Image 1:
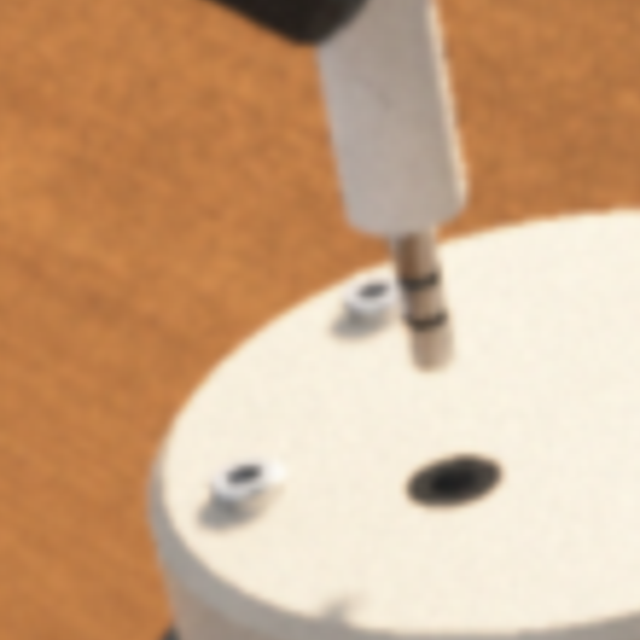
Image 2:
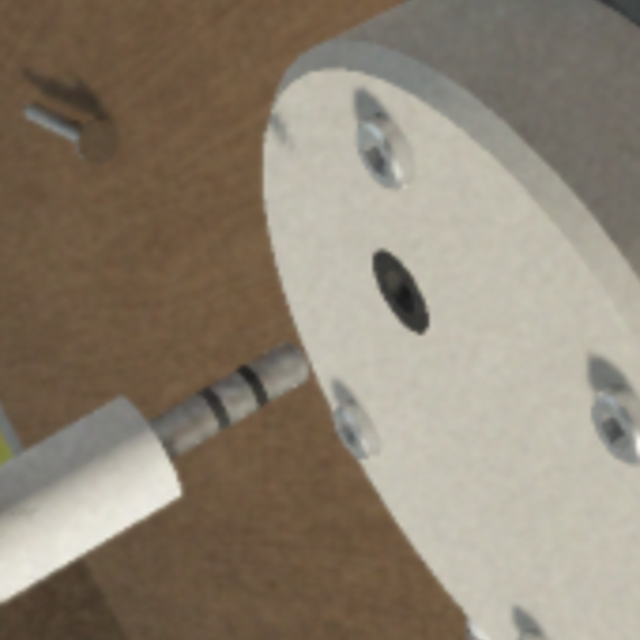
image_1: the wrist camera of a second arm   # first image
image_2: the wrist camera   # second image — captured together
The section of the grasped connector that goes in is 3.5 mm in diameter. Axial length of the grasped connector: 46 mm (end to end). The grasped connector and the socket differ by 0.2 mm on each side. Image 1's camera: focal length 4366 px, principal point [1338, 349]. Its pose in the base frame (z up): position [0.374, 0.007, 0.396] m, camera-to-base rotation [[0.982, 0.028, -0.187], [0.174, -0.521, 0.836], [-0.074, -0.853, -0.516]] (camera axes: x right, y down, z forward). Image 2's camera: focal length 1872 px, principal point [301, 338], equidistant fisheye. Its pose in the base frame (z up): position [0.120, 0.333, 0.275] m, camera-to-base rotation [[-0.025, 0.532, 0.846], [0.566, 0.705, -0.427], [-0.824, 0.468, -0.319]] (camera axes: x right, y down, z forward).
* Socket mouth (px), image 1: [454, 481]
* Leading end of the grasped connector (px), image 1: [434, 365]
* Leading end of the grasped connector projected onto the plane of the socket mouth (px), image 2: [404, 297]
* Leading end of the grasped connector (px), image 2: [300, 357]
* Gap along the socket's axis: 10.2 mm
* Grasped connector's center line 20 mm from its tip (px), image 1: [394, 134]
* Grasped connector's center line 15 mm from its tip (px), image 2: [137, 453]
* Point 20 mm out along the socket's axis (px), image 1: [406, 257]

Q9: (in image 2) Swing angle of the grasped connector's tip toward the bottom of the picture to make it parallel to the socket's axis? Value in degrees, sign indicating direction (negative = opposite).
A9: 1
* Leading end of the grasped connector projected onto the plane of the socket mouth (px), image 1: [458, 477]
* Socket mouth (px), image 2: [400, 291]

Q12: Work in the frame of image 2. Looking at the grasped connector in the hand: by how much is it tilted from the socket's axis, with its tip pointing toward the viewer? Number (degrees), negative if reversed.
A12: 2
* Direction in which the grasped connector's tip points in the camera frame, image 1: [0.04, 0.85, 0.53]
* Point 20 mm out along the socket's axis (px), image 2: [190, 411]
